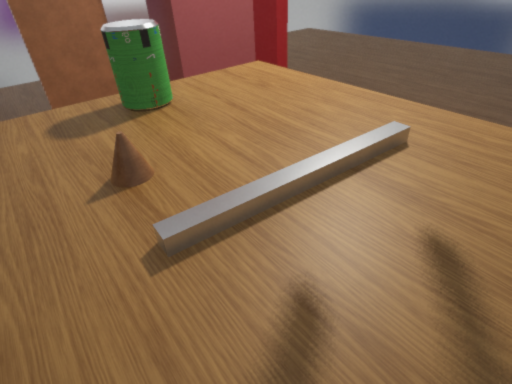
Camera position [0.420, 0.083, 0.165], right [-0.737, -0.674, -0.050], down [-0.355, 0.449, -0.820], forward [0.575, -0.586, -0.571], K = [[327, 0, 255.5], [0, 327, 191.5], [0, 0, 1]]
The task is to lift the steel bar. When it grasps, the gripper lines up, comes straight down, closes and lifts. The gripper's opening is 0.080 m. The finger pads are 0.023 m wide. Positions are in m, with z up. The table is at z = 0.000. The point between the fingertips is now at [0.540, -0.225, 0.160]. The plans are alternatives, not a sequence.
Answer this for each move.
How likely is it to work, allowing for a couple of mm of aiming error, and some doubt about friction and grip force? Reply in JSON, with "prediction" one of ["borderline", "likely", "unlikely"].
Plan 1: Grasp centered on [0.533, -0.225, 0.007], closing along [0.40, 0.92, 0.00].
{"prediction": "unlikely"}
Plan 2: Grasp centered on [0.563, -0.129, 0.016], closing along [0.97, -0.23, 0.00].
{"prediction": "borderline"}
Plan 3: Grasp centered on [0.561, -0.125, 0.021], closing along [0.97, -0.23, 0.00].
{"prediction": "unlikely"}
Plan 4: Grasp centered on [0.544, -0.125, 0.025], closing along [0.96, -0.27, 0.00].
{"prediction": "unlikely"}
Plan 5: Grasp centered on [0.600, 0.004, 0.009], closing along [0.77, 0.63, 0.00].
{"prediction": "unlikely"}
